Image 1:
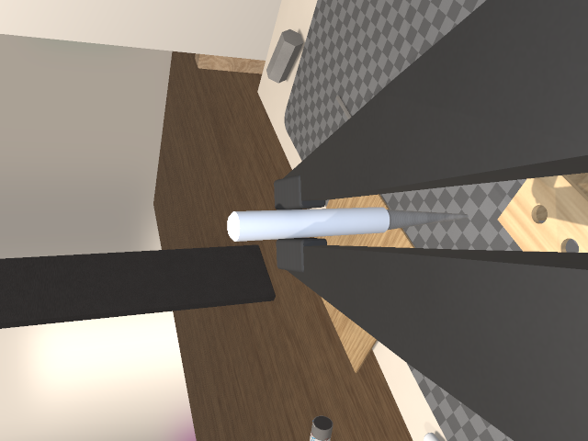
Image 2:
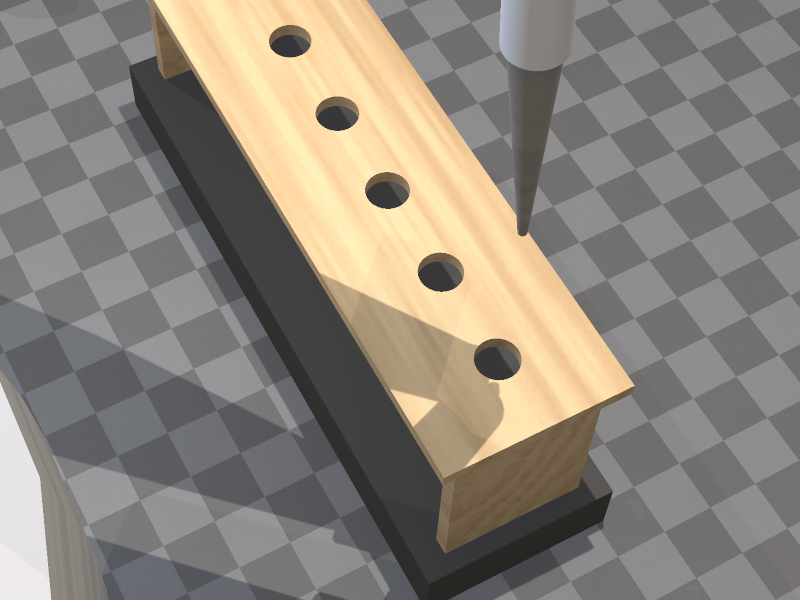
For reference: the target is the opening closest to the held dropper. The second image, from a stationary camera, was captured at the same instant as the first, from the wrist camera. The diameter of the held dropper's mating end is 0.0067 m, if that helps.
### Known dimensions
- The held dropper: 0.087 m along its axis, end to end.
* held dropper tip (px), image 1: (466, 216)
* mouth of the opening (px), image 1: (539, 214)
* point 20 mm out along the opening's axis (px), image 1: (499, 215)
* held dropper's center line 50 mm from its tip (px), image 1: (346, 221)
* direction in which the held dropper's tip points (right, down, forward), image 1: [0.89, -0.04, 0.45]
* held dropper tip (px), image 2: (522, 232)
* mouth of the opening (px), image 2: (497, 359)
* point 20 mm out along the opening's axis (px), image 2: (509, 288)
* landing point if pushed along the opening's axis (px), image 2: (500, 361)
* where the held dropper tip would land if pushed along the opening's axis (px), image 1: (538, 213)

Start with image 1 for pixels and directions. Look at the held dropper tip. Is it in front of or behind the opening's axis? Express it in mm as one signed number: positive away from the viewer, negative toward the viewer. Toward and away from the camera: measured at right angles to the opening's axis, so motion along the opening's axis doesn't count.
0.6

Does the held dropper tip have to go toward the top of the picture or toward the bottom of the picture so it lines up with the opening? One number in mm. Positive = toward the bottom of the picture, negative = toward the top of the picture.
0.3

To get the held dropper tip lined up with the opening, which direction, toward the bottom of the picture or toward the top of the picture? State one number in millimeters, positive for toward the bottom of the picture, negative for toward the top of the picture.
0.3

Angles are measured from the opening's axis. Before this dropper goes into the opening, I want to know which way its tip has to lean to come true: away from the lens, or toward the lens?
Toward the lens

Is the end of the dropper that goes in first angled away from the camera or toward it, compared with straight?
away

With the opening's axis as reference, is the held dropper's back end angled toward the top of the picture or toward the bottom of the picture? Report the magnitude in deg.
0 degrees
